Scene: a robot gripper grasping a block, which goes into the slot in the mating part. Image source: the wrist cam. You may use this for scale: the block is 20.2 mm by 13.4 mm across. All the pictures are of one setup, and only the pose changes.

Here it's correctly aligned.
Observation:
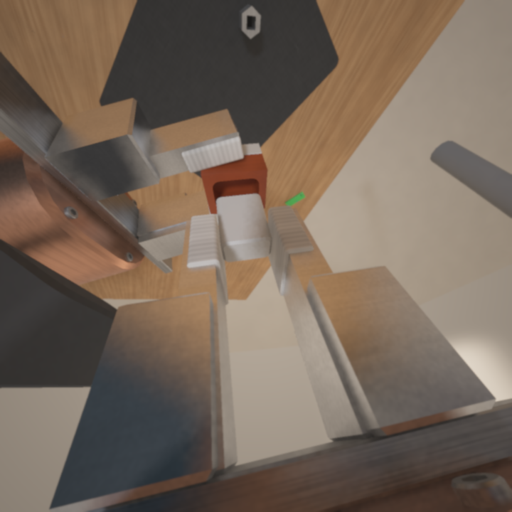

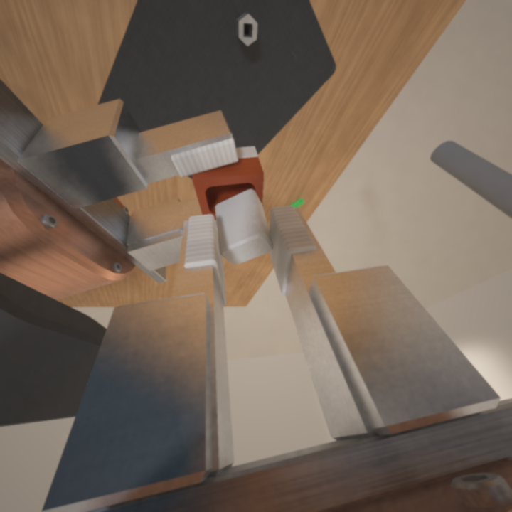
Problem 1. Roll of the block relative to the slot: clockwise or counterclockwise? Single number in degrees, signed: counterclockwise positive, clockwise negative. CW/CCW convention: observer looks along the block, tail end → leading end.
23

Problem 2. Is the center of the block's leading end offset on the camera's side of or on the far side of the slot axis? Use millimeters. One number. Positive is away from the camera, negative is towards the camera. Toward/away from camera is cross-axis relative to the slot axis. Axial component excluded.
3.0

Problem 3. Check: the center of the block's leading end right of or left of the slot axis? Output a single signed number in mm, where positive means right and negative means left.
2.9
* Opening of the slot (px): (231, 199)
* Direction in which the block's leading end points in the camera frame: [-0.17, -0.83, 0.53]

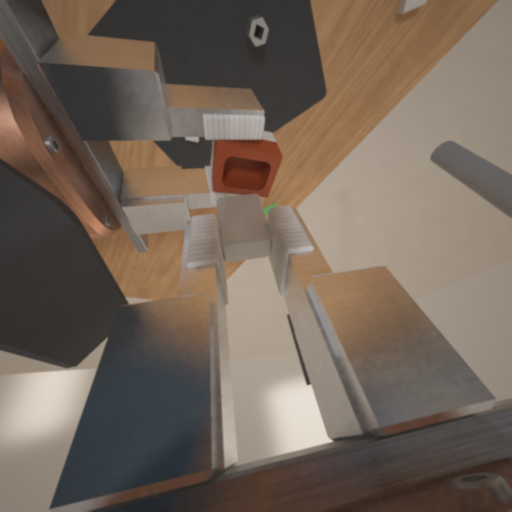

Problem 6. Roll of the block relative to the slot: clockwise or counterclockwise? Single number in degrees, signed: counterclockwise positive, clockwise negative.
14

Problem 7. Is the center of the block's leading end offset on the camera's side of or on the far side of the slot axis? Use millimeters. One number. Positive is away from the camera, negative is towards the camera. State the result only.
6.1

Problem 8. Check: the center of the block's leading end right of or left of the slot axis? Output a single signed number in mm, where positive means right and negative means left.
-6.7
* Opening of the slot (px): (246, 175)
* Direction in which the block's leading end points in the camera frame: [-0.18, -0.83, 0.53]

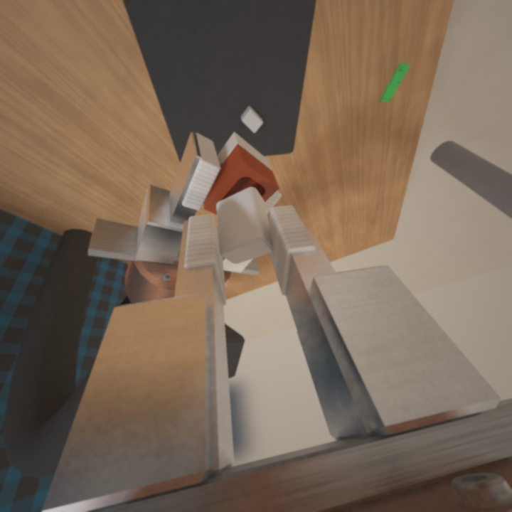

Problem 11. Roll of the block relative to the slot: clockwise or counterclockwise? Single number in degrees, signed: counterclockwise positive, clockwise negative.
-21

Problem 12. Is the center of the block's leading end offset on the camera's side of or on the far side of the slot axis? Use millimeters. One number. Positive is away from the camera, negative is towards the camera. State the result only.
-1.7

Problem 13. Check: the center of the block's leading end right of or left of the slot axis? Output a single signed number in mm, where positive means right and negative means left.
-0.8
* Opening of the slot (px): (241, 198)
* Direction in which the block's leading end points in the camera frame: [-0.13, -0.89, 0.43]

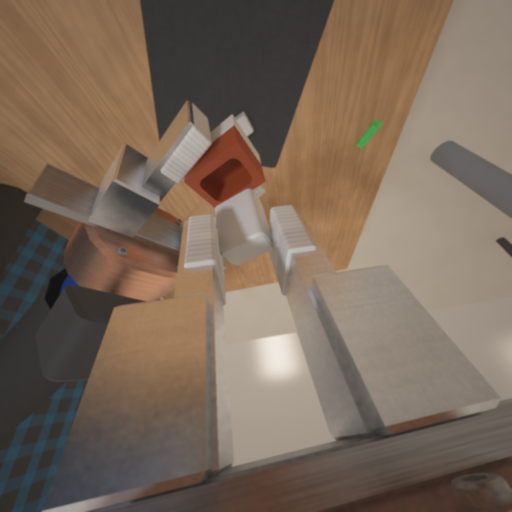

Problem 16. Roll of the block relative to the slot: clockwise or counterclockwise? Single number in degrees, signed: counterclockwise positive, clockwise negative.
-5

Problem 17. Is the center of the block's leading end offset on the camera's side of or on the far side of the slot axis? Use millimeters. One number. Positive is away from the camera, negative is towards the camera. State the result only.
6.7

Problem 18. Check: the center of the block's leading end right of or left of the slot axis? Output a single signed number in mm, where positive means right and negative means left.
4.4
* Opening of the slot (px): (226, 182)
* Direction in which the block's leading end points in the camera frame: [-0.18, -0.83, 0.53]

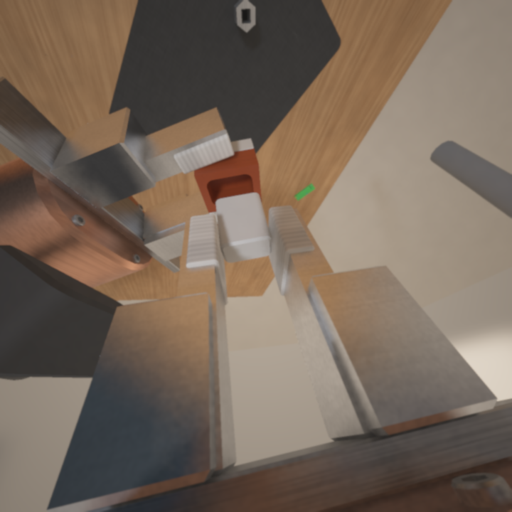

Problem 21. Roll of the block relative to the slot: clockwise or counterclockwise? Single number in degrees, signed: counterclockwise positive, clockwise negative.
0

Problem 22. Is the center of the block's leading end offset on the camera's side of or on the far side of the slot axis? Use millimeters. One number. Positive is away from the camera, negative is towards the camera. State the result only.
-0.1

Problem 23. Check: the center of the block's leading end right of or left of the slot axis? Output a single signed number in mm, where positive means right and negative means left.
2.4
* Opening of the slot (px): (231, 190)
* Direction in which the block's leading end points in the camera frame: [-0.17, -0.83, 0.53]
